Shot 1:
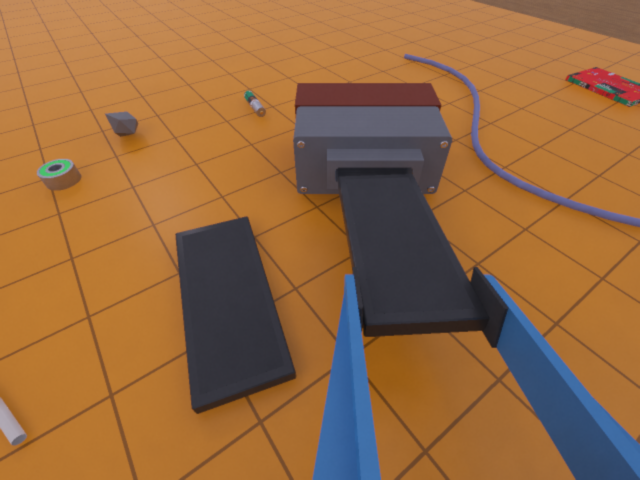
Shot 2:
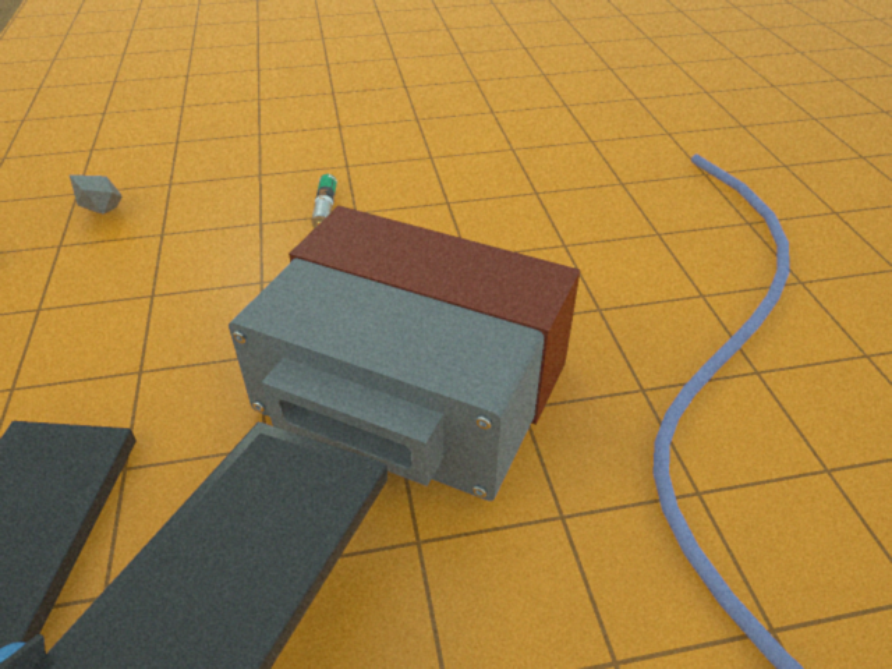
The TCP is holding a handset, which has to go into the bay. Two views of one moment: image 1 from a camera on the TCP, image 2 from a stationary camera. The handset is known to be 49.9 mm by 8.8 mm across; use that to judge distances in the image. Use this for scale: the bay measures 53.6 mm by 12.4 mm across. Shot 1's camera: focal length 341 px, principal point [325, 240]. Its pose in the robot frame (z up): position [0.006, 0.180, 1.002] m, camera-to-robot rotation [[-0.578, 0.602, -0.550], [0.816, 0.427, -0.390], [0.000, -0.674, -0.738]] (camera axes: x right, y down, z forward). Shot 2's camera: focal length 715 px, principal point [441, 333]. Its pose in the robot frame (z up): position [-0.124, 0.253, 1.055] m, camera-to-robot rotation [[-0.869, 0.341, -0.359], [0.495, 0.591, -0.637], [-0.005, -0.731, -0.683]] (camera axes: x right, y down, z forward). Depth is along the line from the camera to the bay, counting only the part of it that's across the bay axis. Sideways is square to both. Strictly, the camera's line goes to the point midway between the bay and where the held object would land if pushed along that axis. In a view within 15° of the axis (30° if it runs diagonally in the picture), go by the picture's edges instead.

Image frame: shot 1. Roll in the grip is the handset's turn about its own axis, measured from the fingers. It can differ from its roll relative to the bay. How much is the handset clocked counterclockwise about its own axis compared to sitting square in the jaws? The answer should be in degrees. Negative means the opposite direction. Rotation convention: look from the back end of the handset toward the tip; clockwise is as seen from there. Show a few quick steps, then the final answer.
Across its tip, its midline runs from [338, 181] to [411, 179]
Square in the fingers, that would run from [338, 181] to [411, 179]
So it's rolled about 0°
So: 0
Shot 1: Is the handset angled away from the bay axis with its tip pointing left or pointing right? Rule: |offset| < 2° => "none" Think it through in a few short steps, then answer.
Tip at [375, 180]
50 mm back along its center line: [390, 225]
If it were straight, that would be at [383, 235]
The difference has a component of 8.3 px right
At about 1.81 px/mm, that's 8.3 / 1.81 = 4.6 mm
Its back end leans asin(4.6 / 50) = 5° that way, so its tip points left
So: Left
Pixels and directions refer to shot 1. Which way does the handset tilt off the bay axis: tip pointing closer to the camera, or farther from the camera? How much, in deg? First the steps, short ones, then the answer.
If it were straight, the handset would be seen about 38° from end-on
It's seen about 31° from end-on
Its back end leans 38 - 31 = 7° closer to the camera, so its tip points farther from the camera
So: Farther, 7°
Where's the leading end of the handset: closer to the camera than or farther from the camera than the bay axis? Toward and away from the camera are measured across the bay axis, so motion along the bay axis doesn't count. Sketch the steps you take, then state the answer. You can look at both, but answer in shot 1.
Shot 1: tip at [375, 180], bay at [373, 175]
Shot 2: tip at [321, 450], bay at [343, 433]
Let g be the gap along the axis, d the offset away from shot 1's camera, and s the offset to the right in shot 1
s ≈ 0.3 mm
In shot 1 it looks 3.7 mm out along the axis: 0.61 g + 0.79 d = 3.7
In shot 2 it looks 8.7 mm out along the axis: 0.86 g + 0.39 d - 0.32 s = 8.7
Solving: g = 12.5 mm, d = -4.9 mm
So: Closer
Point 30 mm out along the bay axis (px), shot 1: [378, 203]
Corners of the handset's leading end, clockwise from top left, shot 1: [338, 176], [412, 174], [410, 184], [338, 186]
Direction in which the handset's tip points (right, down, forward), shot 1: [-0.06, -0.63, 0.77]
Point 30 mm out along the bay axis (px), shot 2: [296, 499]
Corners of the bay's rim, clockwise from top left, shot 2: [277, 398], [410, 448], [411, 470], [283, 420]
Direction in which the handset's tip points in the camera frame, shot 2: [0.36, -0.52, 0.77]
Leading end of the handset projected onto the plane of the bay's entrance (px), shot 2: [340, 424]
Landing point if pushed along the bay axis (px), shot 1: [373, 169]
